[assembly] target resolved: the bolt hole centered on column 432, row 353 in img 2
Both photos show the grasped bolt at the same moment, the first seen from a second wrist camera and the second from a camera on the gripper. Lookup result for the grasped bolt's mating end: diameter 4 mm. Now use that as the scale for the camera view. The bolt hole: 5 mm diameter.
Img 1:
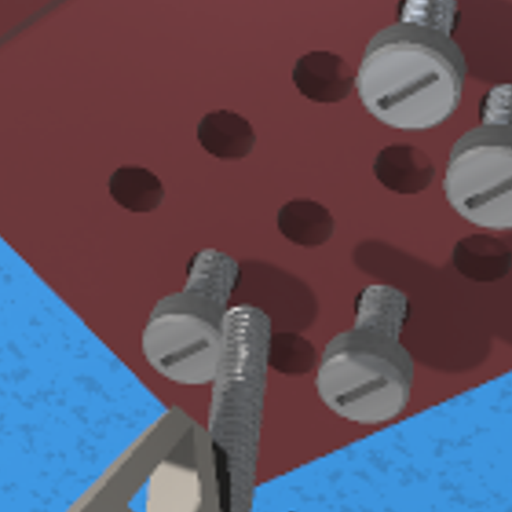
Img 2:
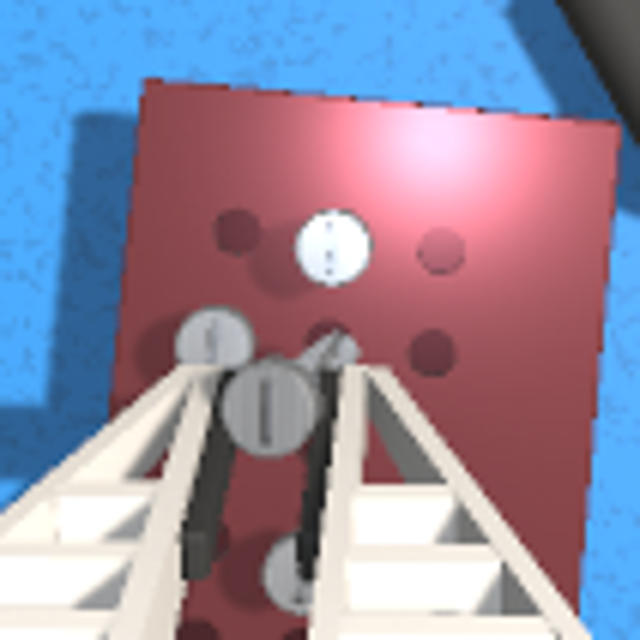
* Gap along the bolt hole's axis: 1.46 cm
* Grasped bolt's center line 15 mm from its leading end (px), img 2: (304, 380)

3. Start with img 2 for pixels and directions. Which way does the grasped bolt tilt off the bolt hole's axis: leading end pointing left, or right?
Right
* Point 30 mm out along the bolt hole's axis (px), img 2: (431, 397)

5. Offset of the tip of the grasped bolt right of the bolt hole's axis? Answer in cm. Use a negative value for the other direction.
-0.88

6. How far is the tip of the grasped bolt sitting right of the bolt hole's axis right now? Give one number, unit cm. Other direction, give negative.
-0.88
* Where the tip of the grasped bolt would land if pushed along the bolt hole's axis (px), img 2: (347, 334)
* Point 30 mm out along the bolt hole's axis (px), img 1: (133, 366)

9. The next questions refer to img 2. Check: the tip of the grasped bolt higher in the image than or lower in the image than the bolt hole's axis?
Higher

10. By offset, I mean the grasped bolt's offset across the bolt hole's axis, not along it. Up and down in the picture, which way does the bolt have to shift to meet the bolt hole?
Down
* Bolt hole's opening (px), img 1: (226, 135)
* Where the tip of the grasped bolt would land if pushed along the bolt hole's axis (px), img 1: (283, 214)
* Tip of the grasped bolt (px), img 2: (339, 352)
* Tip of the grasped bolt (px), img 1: (246, 322)

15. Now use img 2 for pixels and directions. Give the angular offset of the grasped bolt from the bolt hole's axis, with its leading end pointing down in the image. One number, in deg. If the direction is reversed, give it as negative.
-2.3

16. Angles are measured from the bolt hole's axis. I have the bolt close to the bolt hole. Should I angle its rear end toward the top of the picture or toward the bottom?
Top
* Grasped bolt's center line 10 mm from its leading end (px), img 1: (235, 414)
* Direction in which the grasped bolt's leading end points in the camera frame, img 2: [0.16, 0.00, 0.99]

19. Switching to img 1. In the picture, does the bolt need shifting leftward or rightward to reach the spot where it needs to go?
It needs shifting leftward.

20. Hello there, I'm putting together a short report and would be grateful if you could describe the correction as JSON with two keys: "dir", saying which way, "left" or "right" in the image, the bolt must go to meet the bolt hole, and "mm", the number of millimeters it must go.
{"dir": "left", "mm": 6.8}

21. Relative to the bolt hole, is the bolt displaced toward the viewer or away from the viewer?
Away from the viewer

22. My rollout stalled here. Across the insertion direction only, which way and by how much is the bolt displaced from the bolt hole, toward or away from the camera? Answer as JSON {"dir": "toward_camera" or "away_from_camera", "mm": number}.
{"dir": "away_from_camera", "mm": 5.9}
